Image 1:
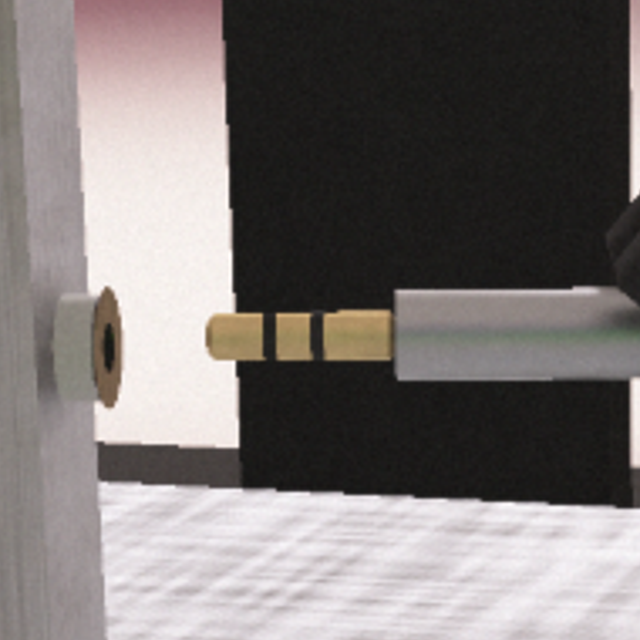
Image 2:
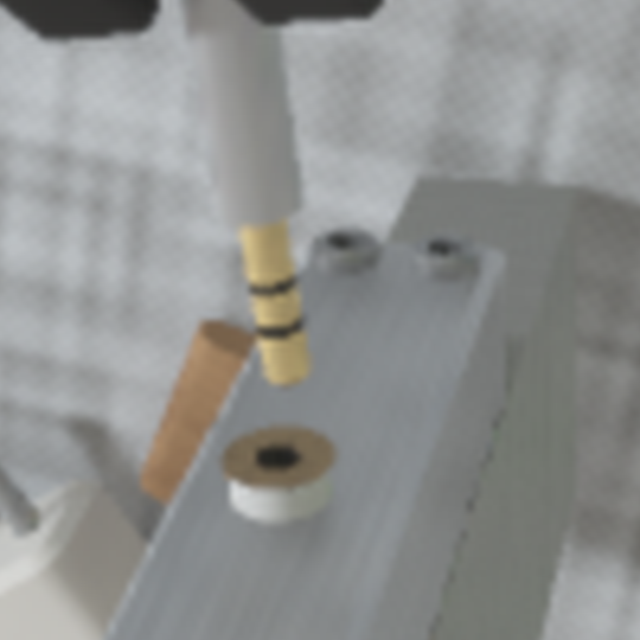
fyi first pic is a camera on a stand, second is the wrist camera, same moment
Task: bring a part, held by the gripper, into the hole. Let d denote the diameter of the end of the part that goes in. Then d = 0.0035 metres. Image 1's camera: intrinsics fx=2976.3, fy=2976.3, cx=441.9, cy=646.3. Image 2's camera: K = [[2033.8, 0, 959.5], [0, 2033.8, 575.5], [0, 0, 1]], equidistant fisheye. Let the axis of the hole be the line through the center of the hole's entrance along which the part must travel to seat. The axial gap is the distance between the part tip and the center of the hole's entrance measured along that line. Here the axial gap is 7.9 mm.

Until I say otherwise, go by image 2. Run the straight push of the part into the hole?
Not yet. Tilt the part's tail end 5.5° to the right and 2.3° nearer to the camera, pivoting on its tip. Shift the part 1.4 mm to the left and 1.6 mm further from the camera. Then slide it straight in.

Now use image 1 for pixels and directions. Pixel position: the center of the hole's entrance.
[108, 348]

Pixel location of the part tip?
[207, 337]

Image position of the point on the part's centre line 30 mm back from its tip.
[613, 333]

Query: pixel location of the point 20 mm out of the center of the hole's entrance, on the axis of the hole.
[372, 348]

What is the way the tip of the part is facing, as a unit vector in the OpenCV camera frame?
[-1.00, 0.01, 0.02]

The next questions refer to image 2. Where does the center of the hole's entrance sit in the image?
[278, 457]

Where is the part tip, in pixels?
[289, 377]

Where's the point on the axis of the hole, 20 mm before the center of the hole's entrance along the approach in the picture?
[260, 225]

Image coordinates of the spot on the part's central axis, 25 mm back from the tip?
[237, 65]

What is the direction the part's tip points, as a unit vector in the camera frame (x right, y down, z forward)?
[-0.01, 0.82, 0.57]

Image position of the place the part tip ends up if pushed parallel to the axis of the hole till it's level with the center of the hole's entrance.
[296, 467]

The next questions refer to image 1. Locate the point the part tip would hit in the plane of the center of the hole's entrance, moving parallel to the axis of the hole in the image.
[102, 337]
